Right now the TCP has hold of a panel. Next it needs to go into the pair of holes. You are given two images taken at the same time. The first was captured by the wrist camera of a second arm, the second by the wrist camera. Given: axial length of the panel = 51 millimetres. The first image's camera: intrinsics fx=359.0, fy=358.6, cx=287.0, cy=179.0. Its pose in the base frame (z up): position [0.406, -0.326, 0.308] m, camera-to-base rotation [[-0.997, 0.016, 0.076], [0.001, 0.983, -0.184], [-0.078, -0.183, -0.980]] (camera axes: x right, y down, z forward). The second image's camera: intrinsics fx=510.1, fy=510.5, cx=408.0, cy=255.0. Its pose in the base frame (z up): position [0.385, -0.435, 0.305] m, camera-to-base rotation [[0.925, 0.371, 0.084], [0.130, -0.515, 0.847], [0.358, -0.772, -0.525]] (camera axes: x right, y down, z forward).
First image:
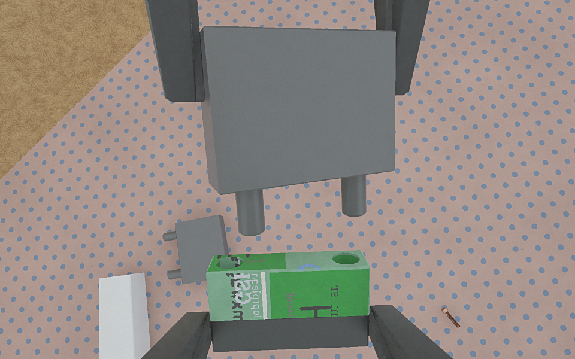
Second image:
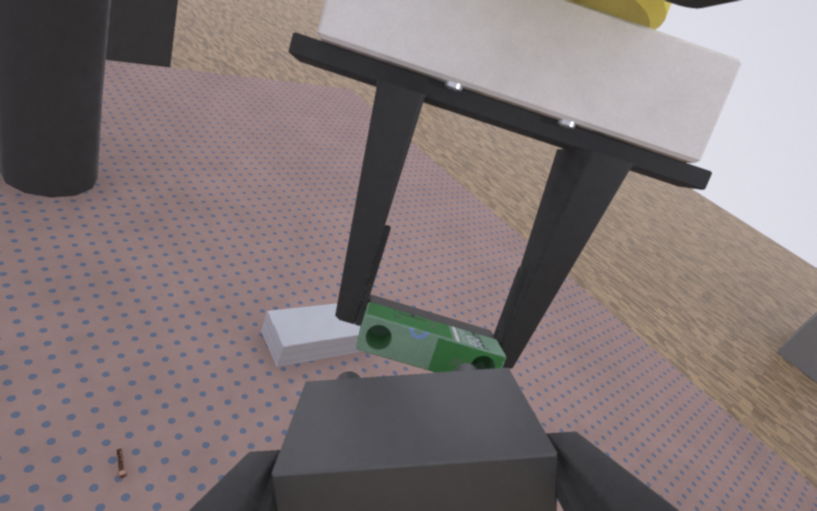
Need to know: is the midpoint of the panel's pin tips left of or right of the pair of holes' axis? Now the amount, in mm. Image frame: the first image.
Right, 5.4 mm

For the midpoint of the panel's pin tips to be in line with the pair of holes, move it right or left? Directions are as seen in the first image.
Left

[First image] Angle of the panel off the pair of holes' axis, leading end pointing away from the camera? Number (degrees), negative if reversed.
-0.7

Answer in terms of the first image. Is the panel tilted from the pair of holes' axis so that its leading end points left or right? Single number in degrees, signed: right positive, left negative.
1.3

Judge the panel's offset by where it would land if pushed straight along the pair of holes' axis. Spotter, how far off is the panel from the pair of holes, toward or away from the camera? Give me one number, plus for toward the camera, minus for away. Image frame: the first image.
-6.3 mm

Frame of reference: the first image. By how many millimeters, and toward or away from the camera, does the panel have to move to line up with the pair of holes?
6.3 mm toward the camera.

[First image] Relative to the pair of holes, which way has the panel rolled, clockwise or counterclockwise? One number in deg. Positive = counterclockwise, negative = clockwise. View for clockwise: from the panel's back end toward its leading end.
20.6

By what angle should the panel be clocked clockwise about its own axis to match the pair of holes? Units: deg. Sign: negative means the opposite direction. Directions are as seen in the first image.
20.6
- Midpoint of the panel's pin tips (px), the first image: (305, 222)
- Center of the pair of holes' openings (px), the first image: (287, 260)
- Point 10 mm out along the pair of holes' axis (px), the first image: (286, 226)
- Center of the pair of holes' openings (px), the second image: (431, 352)
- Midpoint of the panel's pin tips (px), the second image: (407, 378)
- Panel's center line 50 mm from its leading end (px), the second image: (417, 496)
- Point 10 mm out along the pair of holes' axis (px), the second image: (433, 366)
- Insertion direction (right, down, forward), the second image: [-0.02, -0.17, 0.99]
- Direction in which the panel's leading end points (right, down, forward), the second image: [-0.04, -0.19, 0.98]
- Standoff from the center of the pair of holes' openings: 8.7 mm
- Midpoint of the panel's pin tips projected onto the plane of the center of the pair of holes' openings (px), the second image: (406, 366)
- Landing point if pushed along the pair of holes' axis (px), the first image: (306, 250)

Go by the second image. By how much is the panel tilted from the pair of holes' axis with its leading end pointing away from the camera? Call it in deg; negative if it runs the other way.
-1.2
